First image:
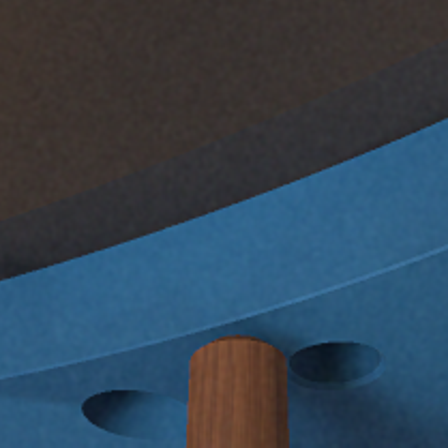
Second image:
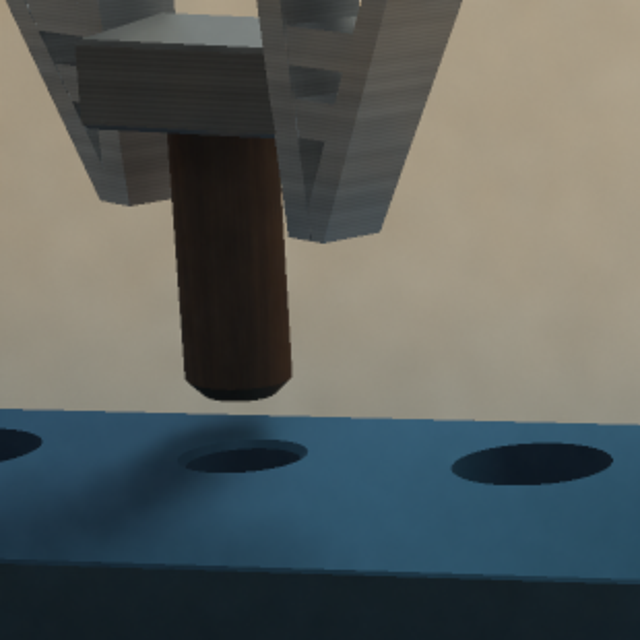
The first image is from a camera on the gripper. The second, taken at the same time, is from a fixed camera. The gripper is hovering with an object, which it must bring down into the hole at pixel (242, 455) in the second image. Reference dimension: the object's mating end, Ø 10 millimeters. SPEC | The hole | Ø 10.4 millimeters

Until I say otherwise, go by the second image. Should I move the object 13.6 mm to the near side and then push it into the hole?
Yes. It's already straight, so go ahead.

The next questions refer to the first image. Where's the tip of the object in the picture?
[238, 351]

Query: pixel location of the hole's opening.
[335, 367]

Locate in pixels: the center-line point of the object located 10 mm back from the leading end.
[237, 432]

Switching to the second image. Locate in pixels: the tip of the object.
[239, 392]

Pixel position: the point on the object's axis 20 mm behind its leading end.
[226, 184]

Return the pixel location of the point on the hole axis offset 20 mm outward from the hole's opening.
[220, 240]

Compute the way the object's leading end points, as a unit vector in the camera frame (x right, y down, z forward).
[-0.02, 0.93, 0.36]

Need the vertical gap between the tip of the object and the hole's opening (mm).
2.7

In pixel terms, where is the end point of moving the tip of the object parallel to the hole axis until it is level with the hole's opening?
[242, 419]

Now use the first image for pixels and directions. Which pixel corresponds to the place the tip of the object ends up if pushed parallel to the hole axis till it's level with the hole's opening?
[239, 330]

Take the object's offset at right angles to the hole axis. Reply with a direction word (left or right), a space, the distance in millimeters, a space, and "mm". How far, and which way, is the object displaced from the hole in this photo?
left 10.6 mm

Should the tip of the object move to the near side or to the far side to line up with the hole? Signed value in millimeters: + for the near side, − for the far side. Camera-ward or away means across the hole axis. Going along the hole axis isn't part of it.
-8.6

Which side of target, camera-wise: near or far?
Near.
